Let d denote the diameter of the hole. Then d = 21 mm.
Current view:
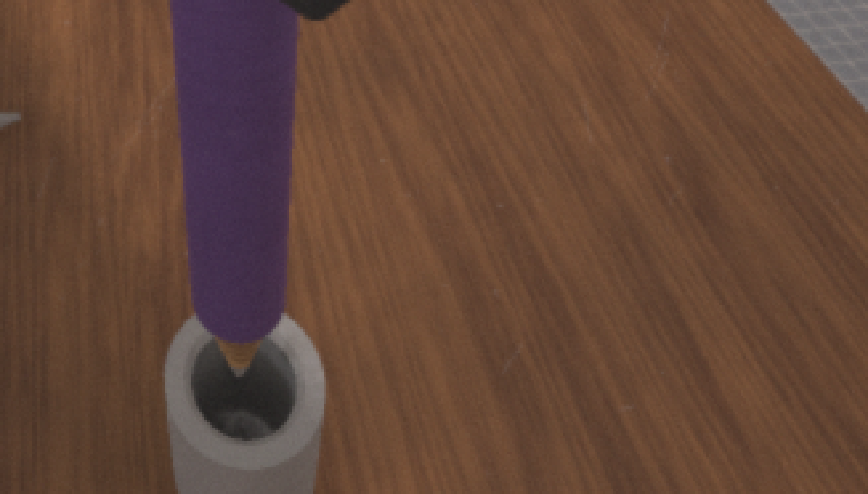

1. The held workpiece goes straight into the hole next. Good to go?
Yes. It's lined up and straight, so slide it straight in.
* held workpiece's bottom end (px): [239, 373]
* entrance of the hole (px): [243, 378]
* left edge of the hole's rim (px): [191, 374]
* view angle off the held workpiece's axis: 24°
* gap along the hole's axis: 2 mm
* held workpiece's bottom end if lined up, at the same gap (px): [243, 374]
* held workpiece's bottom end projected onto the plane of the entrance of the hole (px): [239, 376]
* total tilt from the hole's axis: 0°
